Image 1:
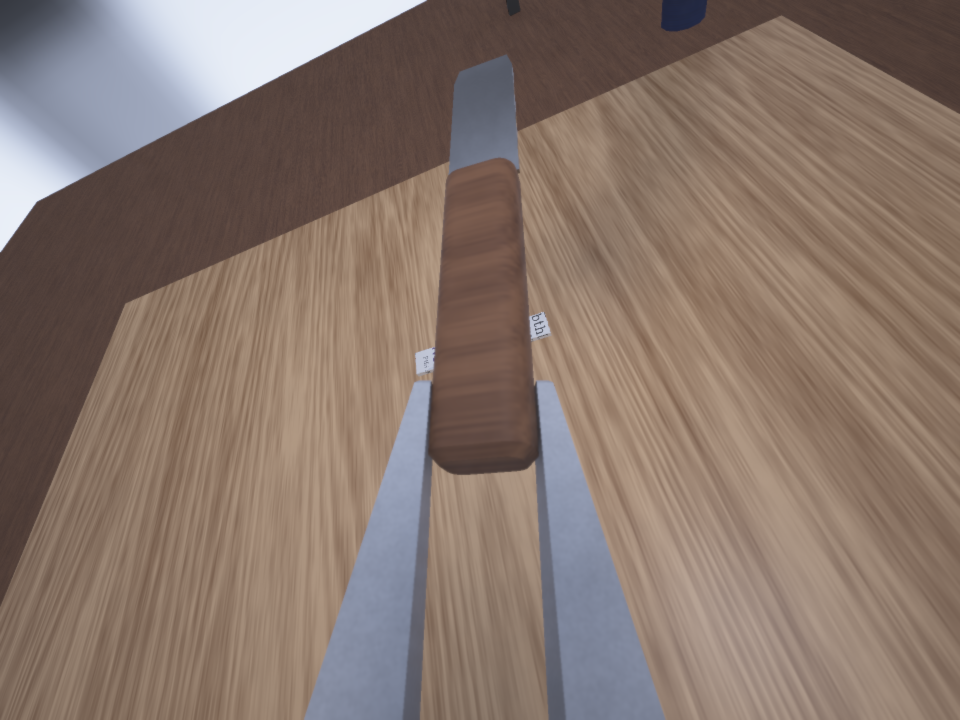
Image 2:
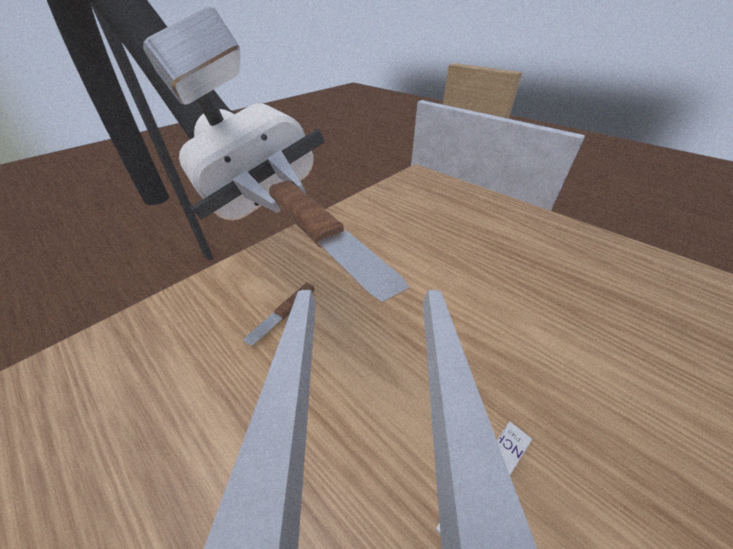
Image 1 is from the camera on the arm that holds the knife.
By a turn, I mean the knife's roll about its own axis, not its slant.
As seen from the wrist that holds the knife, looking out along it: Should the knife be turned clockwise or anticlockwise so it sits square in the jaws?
Clockwise
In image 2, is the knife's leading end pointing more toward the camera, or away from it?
Toward
